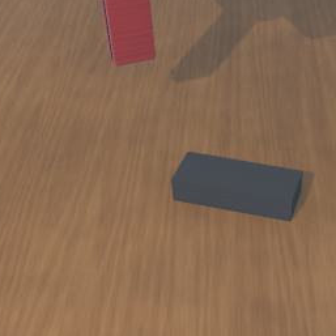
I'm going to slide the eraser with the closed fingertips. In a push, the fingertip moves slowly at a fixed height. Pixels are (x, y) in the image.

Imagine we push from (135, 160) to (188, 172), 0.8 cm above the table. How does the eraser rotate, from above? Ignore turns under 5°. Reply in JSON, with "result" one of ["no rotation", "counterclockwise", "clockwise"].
{"result": "no rotation"}
